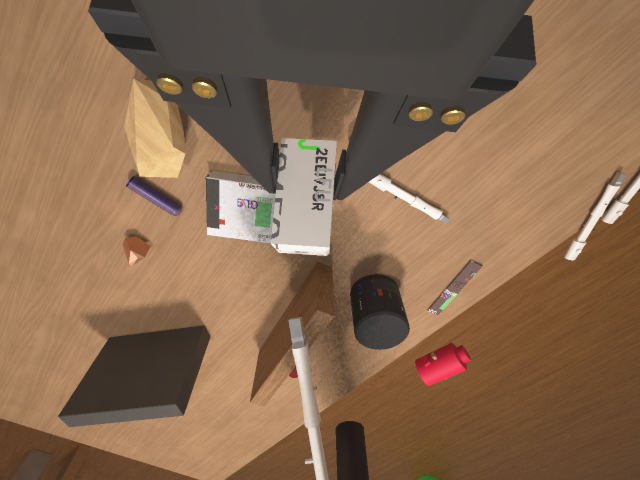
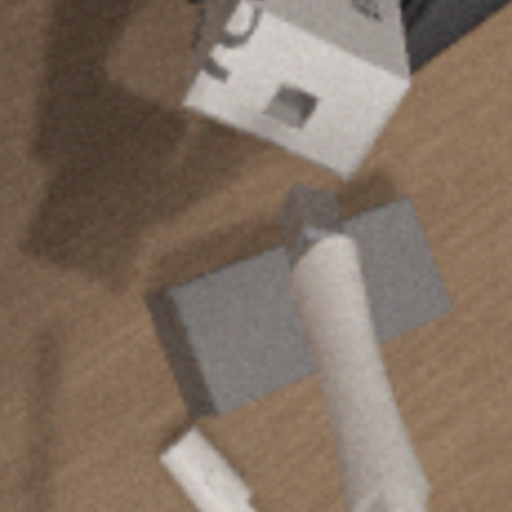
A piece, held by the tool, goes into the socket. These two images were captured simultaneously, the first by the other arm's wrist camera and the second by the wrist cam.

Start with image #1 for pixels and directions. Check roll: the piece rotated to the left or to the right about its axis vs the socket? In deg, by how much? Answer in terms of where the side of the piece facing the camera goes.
Can't tell exactly from this view: somewhere between 22 degrees left and 9 degrees right. I'd look again from closer, or from another side.
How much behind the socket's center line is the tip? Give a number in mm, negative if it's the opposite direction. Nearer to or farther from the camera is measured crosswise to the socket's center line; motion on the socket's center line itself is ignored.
-3.3
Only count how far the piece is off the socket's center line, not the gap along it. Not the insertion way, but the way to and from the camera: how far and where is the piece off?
3.3 mm too close to the camera
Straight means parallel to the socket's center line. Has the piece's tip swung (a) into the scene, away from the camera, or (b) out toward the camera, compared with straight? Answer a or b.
b
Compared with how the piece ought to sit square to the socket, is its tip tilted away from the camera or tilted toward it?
Toward it
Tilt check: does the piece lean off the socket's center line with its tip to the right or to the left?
left
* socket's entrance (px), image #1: (301, 252)
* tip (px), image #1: (295, 318)
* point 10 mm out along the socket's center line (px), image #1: (299, 275)
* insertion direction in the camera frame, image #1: [0.07, -0.98, 0.19]
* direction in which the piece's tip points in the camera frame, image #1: [-0.18, -0.98, 0.11]
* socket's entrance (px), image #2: (291, 107)
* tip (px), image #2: (304, 201)
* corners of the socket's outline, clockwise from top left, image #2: (282, 82), (320, 99), (300, 132), (262, 115)
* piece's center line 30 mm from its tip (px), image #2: (362, 414)
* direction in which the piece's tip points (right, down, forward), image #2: [-0.25, -0.65, 0.72]
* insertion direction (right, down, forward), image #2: [-0.08, -0.50, 0.86]
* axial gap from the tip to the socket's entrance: 27.8 mm
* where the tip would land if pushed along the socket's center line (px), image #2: (303, 87)
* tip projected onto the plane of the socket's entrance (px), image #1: (300, 251)
